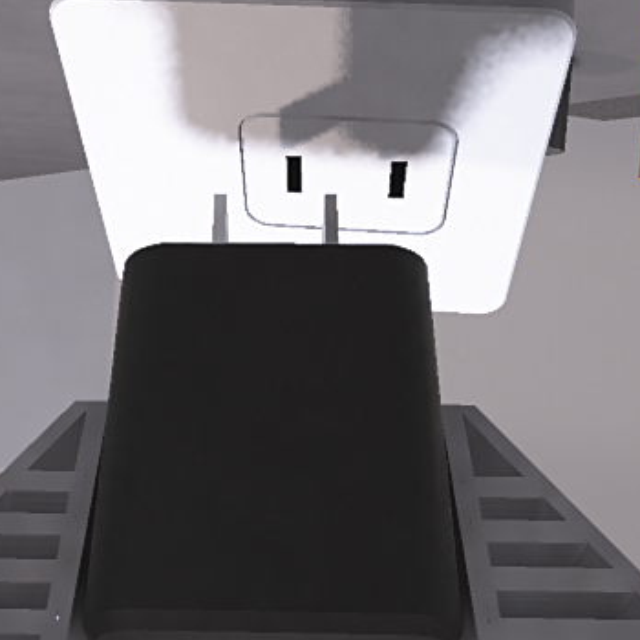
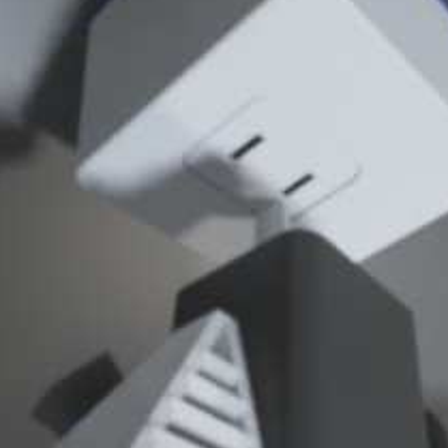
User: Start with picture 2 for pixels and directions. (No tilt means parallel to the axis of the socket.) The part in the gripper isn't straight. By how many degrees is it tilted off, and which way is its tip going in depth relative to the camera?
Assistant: 3°, tip away from the camera

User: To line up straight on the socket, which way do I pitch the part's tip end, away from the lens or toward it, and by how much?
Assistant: Toward the lens, 3°

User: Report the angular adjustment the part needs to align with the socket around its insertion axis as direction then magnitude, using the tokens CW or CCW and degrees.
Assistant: CCW 2

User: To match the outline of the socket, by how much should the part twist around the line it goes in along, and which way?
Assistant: Anticlockwise, 2°.

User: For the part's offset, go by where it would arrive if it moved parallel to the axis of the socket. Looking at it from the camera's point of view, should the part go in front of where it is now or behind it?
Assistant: front

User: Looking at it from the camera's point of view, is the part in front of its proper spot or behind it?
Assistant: behind

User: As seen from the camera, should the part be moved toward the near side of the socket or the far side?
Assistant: near

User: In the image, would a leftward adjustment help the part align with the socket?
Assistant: Yes

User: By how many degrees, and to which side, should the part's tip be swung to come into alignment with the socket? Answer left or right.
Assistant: 5 degrees, left

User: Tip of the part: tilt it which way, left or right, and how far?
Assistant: 5° to the left
